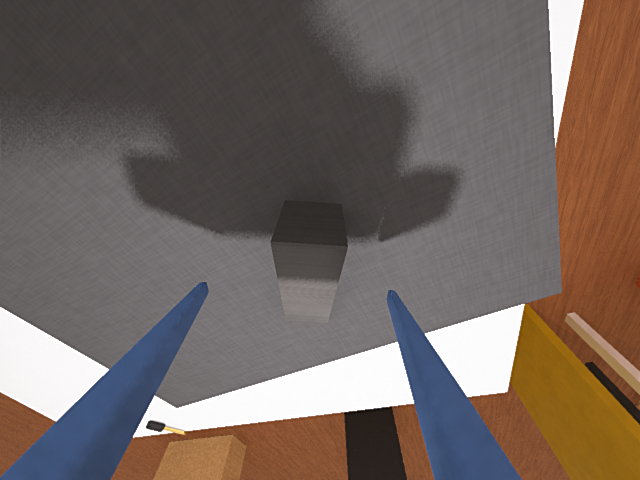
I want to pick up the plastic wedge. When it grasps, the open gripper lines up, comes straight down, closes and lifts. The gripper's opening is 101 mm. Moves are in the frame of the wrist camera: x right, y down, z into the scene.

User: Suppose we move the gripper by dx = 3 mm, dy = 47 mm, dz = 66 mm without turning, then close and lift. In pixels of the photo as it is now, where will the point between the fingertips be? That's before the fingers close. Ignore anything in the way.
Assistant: [309, 331]

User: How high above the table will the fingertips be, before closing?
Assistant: 16 mm

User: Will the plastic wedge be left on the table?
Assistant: Yes
